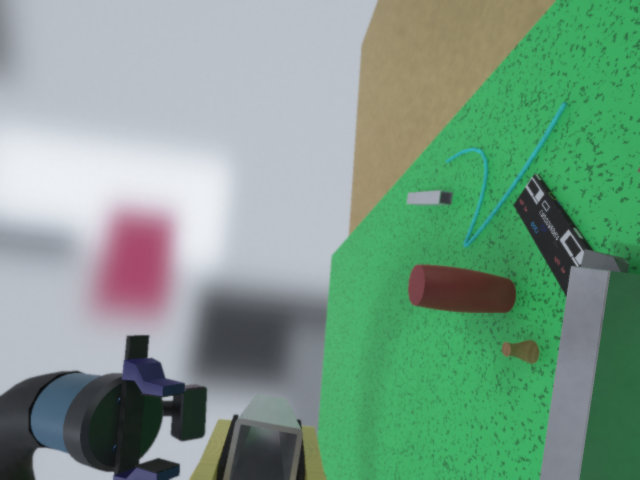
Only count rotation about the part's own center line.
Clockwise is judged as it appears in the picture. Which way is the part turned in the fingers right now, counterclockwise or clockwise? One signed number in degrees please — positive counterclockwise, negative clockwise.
-5

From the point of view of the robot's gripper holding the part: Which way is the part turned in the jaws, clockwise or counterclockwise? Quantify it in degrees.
Clockwise, 5 degrees

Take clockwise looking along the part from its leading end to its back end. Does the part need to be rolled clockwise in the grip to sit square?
Yes
